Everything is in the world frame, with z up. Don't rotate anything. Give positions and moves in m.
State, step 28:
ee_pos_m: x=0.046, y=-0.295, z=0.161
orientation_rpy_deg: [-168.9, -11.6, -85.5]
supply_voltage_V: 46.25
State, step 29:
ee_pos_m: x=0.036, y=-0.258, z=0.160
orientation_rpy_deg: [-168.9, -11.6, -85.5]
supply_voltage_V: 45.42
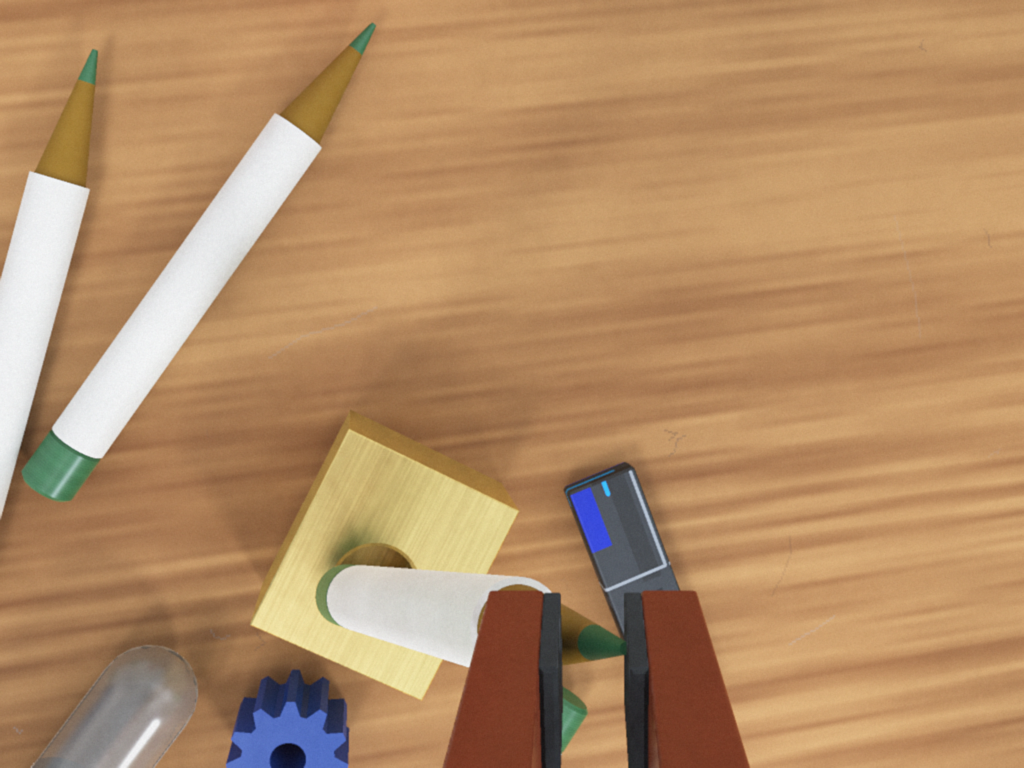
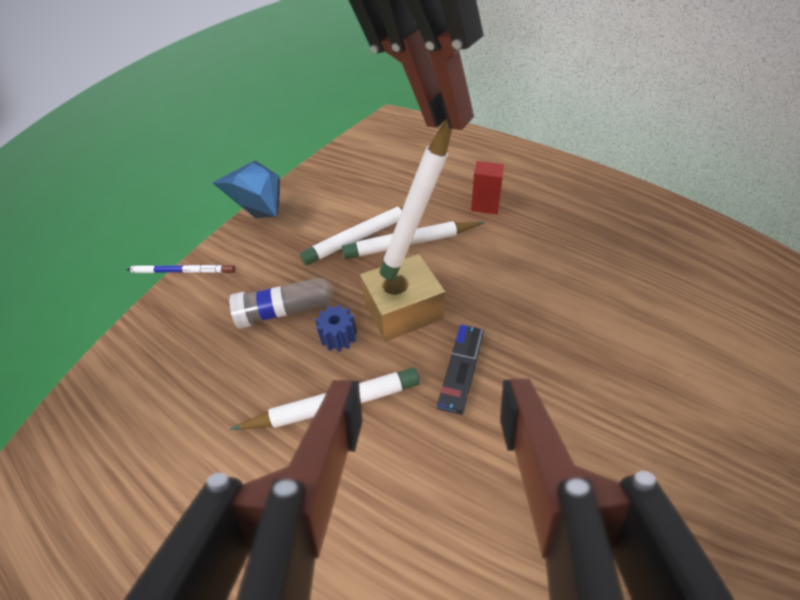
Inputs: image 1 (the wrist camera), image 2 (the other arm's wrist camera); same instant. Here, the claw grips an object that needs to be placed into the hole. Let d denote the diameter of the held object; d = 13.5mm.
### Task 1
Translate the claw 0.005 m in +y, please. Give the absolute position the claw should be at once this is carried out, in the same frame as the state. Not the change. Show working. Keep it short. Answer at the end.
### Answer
Now at x=0.036, y=-0.258, z=0.160
Move by x=0.000, y=0.005, z=0.000
x: 0.036 + 0.000 = 0.036
y: -0.258 + 0.005 = -0.253
z: 0.160 + 0.000 = 0.160
So: x=0.036, y=-0.253, z=0.160
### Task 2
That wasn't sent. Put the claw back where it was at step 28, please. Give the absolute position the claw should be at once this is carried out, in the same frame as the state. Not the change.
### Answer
x=0.046, y=-0.295, z=0.161
